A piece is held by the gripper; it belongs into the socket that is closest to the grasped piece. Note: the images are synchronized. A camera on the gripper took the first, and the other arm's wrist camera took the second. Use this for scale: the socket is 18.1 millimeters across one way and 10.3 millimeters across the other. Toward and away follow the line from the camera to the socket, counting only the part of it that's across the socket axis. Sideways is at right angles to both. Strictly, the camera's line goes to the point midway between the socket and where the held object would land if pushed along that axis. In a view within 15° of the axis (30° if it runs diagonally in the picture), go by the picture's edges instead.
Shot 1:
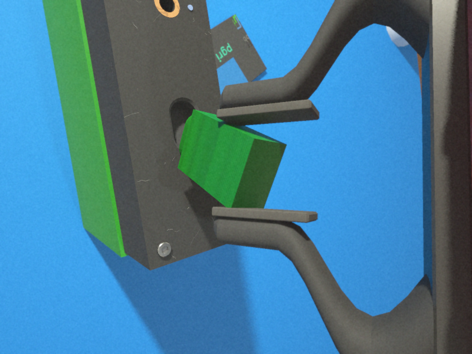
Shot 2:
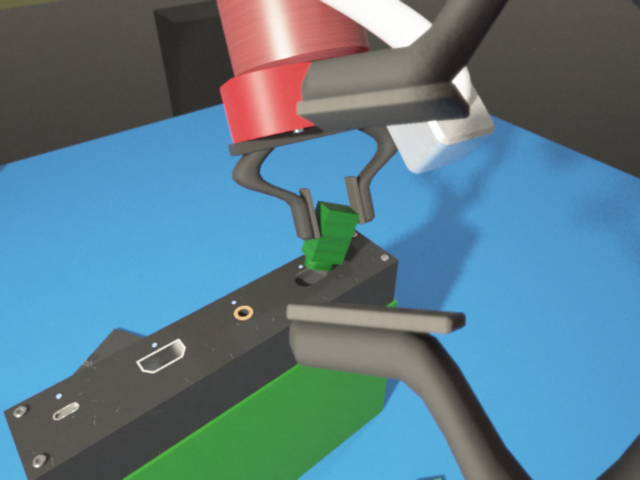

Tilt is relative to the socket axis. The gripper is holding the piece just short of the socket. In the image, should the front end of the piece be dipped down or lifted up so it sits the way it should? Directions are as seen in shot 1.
down

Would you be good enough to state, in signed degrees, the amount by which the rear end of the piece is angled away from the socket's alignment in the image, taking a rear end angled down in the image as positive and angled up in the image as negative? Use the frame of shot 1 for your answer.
+26°

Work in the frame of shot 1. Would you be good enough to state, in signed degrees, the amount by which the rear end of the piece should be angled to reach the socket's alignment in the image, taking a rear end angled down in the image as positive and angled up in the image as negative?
-26°

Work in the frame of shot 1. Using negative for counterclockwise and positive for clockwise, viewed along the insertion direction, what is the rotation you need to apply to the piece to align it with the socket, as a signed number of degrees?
-13°

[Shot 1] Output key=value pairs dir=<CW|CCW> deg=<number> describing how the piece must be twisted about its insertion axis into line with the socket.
dir=CCW deg=13

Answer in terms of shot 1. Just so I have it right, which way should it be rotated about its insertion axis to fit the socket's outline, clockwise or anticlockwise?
Anticlockwise

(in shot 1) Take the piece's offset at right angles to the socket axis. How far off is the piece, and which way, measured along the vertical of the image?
4 mm toward the bottom

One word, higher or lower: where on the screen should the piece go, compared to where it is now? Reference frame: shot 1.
higher
